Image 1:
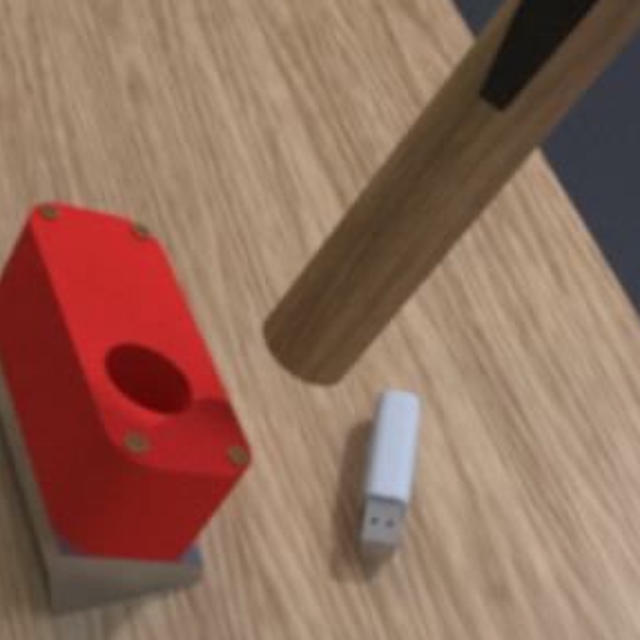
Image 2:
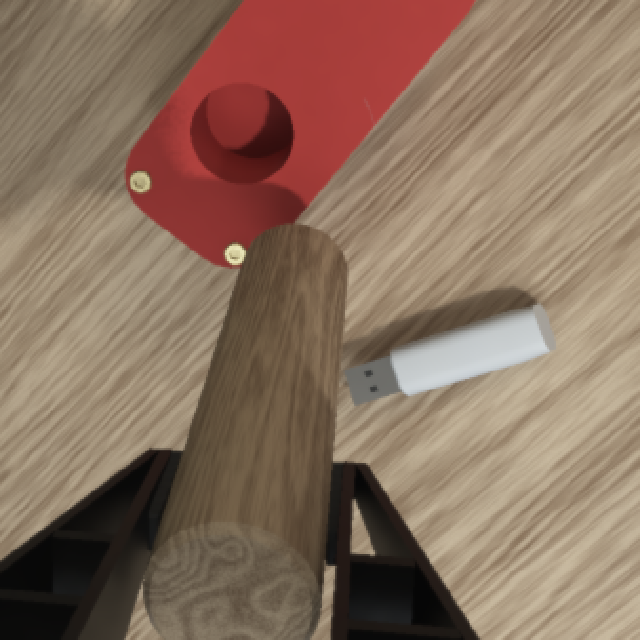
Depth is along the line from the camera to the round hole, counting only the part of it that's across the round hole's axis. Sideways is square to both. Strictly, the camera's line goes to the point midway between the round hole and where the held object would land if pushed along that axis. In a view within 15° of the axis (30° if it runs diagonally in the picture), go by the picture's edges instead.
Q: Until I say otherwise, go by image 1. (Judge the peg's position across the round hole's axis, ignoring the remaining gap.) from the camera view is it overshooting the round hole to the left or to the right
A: to the right

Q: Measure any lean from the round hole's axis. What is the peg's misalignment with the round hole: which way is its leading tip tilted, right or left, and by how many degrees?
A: Left, 3 degrees

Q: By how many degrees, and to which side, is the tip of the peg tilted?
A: 3° to the left
